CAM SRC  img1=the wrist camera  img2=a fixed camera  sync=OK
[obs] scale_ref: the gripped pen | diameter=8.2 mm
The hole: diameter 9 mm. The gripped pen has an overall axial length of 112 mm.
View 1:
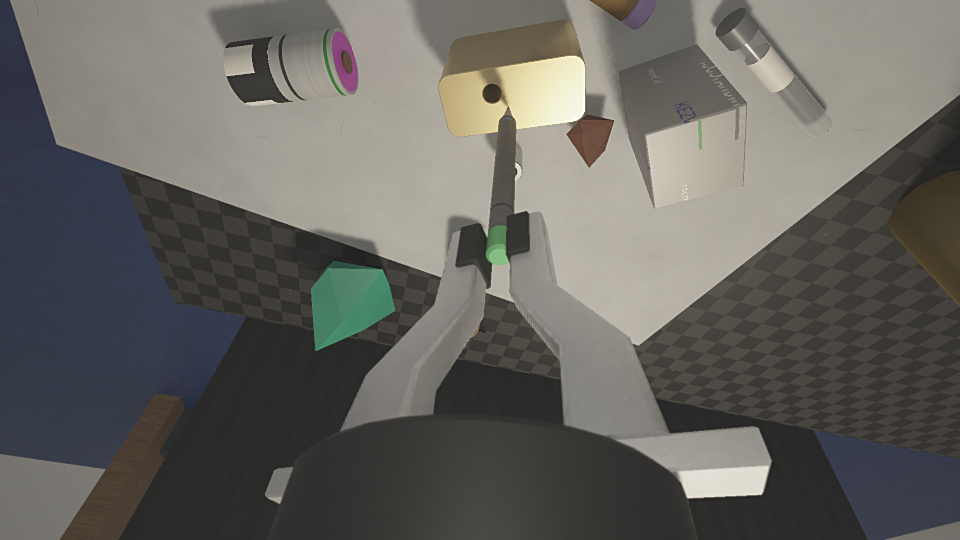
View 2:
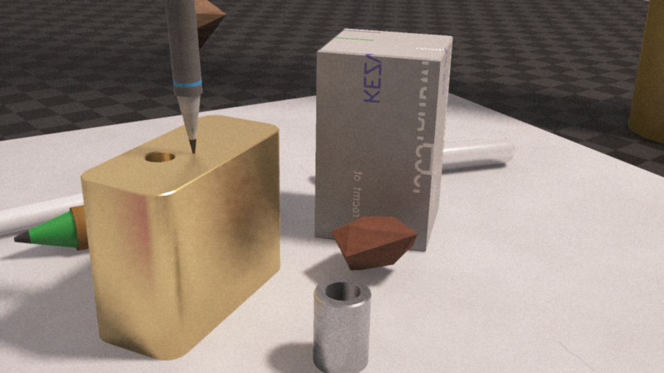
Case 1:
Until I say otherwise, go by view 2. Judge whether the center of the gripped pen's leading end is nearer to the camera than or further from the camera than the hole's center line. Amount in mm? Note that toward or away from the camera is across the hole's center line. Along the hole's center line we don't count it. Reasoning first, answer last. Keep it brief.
View 2: leading end at [193, 153], hole at [159, 156]
View 1: leading end at [508, 107], hole at [492, 93]
Let g be the gap along the axis, d the offset away from view 2's camera, and s the offset to the right in view 2
s ≈ 10.1 mm
In view 2 it looks 0.4 mm out along the axis: 0.94 g + 0.35 d - 0.01 s = 0.4
In view 1 it looks 5.1 mm out along the axis: 0.39 g - 0.74 d + 0.56 s = 5.1
Solving: g = 0.2 mm, d = 0.9 mm
Final answer: further, 0.9 mm
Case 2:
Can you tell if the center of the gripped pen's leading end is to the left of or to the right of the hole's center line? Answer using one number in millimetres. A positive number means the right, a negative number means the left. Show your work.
Leading end at [193, 153], hole at [159, 156]
Gap along the axis ≈ 0.2 mm
Pushed straight in, it lands at [193, 153]
Its miss has a component of 34.1 px to the right
Scale that way ≈ 3.36 px/mm
Offset = 34.1 / 3.36 = 10.1 mm
Final answer: 10.1
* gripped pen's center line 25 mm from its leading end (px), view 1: [507, 129]
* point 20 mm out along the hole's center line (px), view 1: [490, 112]
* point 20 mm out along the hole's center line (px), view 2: [155, 92]
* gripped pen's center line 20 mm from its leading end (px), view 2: [188, 89]
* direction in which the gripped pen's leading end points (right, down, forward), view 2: [0.02, 0.93, 0.37]
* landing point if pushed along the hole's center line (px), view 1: [508, 107]
